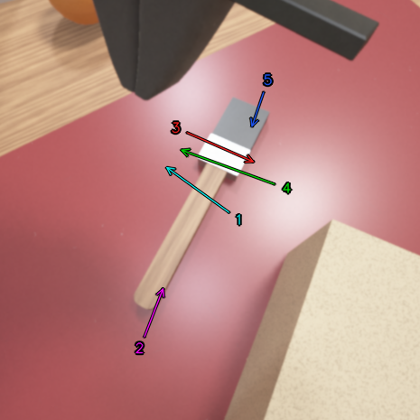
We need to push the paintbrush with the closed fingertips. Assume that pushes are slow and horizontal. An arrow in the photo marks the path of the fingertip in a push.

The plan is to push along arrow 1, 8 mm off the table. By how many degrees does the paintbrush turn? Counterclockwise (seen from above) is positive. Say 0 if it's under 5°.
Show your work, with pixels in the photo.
The push goes from (229, 212) to (166, 167).
In the photo, it goes mostly left.
The center of mass is at (211, 179).
The push's line passes below the center of mass.
Pushing left, below the center of mass, turns it clockwise.
Answer: -36
